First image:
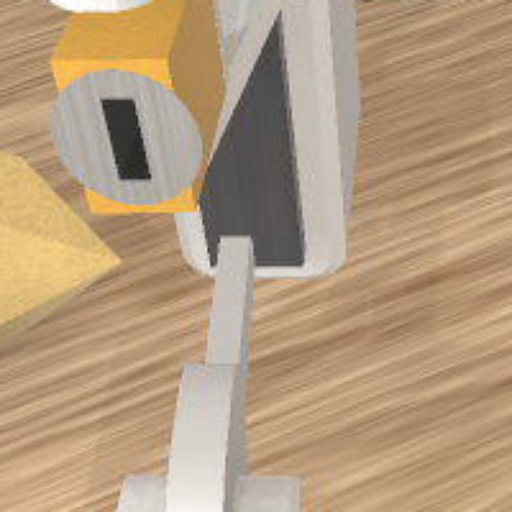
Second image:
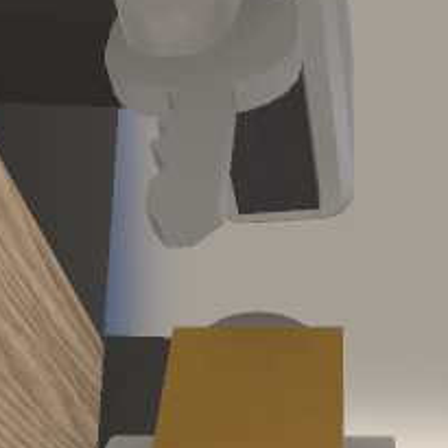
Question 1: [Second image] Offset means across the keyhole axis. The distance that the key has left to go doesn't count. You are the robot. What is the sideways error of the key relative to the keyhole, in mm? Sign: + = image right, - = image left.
-9.7 mm
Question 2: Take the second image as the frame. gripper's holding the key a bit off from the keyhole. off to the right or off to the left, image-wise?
to the left
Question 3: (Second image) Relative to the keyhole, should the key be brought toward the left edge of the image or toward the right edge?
It should be brought toward the right edge.
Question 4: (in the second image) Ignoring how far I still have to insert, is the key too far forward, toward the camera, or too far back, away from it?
It's too far forward.
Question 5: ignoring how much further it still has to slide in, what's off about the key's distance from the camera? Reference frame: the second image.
it's too close
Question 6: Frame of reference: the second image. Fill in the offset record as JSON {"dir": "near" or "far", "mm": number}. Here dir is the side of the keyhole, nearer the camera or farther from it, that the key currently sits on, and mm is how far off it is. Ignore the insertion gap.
{"dir": "near", "mm": 8.7}
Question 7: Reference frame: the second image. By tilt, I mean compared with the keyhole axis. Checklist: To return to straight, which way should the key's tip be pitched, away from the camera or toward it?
The tip should be pitched 3° toward the camera.
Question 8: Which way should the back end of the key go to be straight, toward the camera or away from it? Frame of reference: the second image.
Away from the camera, by 3°.
